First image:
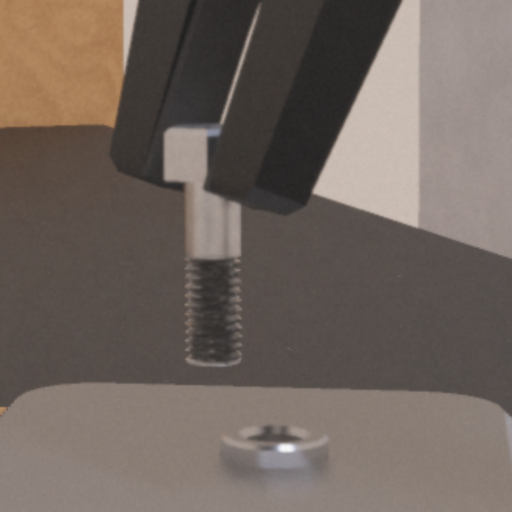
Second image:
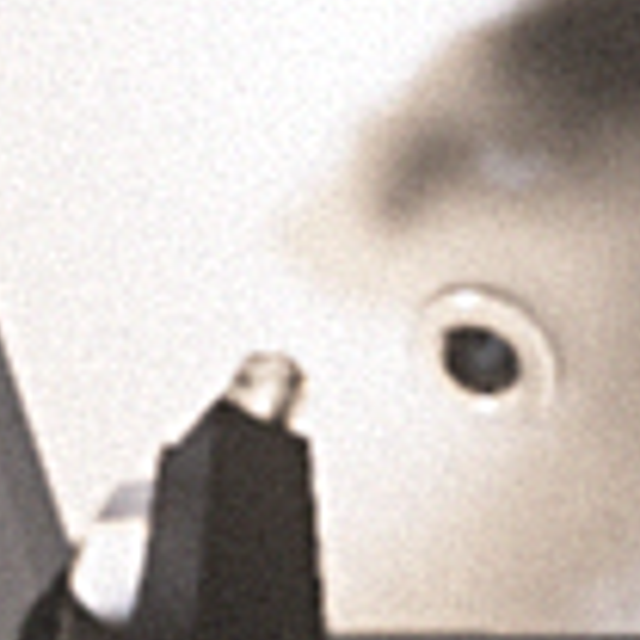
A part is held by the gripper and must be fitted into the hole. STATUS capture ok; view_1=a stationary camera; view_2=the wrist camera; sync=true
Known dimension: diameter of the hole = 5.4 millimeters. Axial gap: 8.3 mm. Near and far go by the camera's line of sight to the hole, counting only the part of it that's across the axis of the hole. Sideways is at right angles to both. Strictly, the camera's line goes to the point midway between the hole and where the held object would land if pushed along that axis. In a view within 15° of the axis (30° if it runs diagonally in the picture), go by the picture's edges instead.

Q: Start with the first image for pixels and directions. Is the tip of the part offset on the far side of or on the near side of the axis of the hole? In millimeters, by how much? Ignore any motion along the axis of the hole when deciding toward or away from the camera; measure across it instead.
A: near side, 9 mm
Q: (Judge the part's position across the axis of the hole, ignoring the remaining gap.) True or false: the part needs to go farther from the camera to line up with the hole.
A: True
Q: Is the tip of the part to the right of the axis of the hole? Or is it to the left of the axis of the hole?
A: left
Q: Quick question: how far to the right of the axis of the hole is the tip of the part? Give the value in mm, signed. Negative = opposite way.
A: -5
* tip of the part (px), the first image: (213, 361)
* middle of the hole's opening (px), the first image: (274, 433)
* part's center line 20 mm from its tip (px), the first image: (211, 132)
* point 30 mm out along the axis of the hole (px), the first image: (274, 104)
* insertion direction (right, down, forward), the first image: [0.00, 1.00, 0.06]
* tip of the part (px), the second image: (277, 380)
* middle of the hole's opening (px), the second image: (476, 367)
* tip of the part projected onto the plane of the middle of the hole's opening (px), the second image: (326, 307)
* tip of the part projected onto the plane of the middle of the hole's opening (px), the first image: (213, 456)
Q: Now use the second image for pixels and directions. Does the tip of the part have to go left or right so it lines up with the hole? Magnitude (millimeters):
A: right, 10 mm
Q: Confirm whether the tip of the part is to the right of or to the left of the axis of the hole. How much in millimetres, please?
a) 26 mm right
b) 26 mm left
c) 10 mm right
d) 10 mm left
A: d
